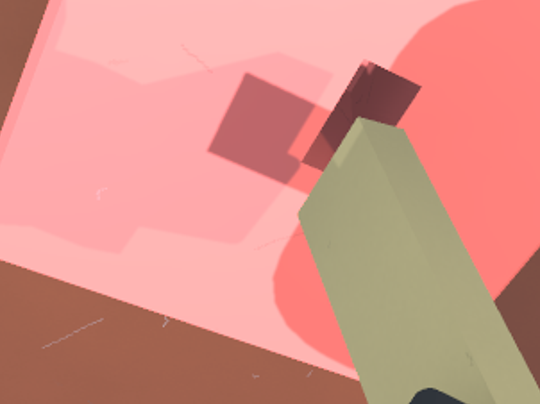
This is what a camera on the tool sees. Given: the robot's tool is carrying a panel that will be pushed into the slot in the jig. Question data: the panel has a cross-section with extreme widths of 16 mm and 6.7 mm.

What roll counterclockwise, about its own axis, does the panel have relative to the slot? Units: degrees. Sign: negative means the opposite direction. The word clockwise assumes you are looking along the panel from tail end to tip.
0

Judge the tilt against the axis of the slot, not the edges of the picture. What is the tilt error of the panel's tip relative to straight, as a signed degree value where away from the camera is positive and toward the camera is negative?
-9°

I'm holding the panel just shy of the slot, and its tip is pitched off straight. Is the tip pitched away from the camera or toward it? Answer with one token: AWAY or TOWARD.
TOWARD

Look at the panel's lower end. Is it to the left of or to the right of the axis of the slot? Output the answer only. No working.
left

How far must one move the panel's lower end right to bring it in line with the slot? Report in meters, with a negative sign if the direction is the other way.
0.002
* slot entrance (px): (360, 125)

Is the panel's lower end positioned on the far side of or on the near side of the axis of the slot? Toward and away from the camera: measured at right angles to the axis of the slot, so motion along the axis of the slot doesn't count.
near side
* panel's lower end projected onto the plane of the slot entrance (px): (345, 114)
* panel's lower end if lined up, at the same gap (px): (364, 183)
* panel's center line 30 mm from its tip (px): (433, 362)
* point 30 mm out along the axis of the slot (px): (370, 270)
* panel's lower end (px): (348, 171)
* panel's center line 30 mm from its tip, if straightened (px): (358, 345)
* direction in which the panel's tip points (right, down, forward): [-0.33, -0.72, 0.61]
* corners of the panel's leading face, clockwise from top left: (357, 115), (403, 128), (340, 221), (296, 213)
